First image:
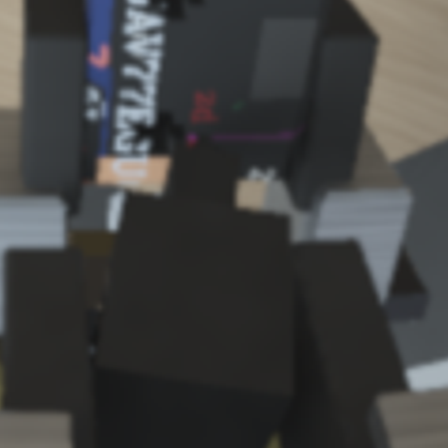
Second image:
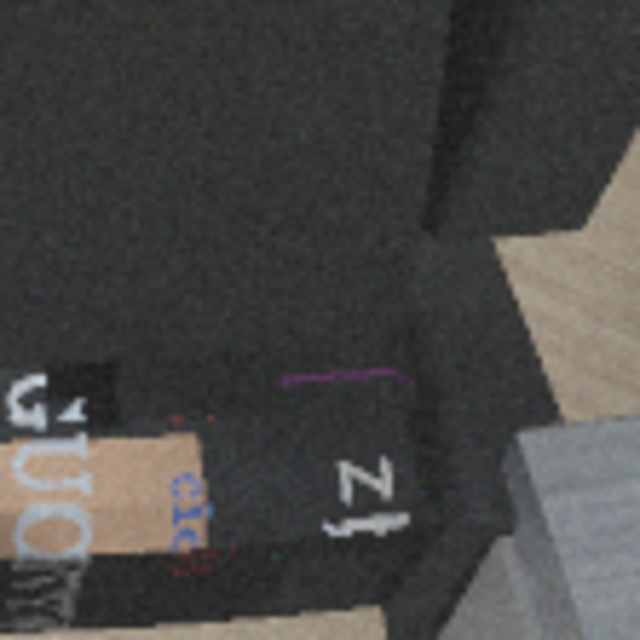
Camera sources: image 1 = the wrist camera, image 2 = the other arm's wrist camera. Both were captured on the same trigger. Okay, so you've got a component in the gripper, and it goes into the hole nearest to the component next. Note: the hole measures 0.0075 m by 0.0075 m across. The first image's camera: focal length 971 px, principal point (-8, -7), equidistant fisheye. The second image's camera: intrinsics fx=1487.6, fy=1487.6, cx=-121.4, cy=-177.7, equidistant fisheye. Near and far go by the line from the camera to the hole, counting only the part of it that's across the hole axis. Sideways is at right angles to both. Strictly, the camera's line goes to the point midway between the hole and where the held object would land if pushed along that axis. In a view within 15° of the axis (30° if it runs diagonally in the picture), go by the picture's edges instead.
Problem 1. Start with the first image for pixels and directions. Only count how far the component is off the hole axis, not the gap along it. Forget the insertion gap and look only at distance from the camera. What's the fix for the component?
Move it toward the camera.

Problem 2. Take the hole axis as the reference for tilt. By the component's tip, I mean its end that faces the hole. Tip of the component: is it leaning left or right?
Right.

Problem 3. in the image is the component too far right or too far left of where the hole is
too far right
